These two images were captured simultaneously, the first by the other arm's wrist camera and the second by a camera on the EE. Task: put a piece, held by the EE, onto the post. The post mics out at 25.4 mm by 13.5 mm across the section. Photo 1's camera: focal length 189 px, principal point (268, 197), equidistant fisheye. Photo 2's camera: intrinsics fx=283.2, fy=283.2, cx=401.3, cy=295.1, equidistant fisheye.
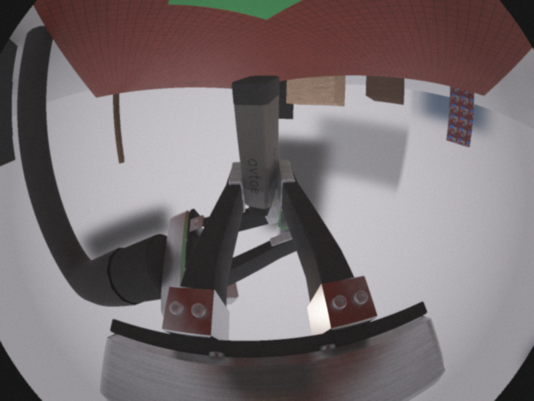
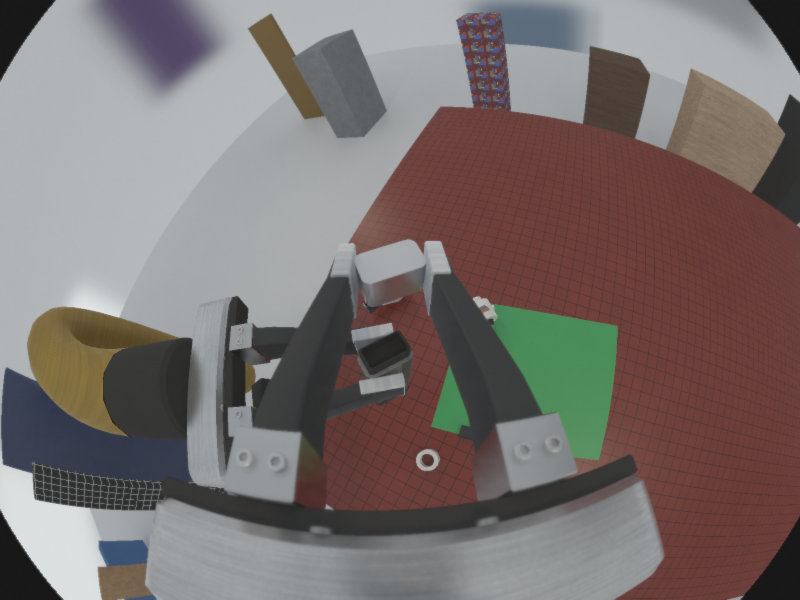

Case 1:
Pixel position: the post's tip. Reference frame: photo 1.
(262, 202)

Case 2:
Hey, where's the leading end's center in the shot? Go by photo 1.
(288, 216)

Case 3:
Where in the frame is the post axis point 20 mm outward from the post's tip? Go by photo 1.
(263, 220)

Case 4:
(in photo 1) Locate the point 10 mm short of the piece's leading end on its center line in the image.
(287, 223)

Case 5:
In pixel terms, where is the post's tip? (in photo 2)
(384, 349)

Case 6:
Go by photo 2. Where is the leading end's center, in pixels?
(391, 285)

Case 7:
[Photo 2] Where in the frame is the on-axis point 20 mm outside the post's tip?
(383, 333)

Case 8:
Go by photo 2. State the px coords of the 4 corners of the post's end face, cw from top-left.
(357, 350), (399, 328), (412, 349), (369, 371)

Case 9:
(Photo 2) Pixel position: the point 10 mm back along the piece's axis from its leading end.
(390, 272)

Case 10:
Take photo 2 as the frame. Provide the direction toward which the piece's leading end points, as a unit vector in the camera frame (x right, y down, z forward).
[-0.01, 0.54, 0.84]

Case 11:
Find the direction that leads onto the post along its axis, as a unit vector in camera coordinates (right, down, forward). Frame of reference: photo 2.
[-0.02, 0.55, 0.84]

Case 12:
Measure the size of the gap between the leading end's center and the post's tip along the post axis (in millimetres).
25.8

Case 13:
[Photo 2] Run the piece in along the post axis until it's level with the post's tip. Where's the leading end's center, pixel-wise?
(391, 311)

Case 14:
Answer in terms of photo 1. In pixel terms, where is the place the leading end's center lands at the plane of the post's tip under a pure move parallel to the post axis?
(290, 193)

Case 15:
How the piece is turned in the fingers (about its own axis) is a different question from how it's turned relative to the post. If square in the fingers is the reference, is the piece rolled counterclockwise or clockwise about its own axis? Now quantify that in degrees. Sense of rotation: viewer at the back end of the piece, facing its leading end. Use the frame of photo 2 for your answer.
20° counterclockwise

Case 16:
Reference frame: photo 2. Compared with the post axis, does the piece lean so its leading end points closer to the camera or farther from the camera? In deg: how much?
0°

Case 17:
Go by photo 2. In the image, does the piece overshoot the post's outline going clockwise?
Yes.

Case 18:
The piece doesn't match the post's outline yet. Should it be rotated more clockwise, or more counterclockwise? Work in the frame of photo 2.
It should be rotated more counterclockwise.

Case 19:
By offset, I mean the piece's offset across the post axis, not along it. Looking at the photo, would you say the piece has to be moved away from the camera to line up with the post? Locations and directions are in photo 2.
No

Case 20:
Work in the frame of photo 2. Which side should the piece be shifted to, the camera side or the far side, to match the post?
The camera side, 22.7 mm.

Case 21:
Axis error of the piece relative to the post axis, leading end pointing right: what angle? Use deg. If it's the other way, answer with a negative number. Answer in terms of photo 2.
1

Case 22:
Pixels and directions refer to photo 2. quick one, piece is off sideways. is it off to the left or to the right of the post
to the right

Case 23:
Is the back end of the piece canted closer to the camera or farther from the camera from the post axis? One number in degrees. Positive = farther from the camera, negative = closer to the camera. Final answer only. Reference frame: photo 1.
-1

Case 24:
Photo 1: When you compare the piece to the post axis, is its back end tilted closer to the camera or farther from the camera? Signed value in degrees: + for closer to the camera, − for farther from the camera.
1
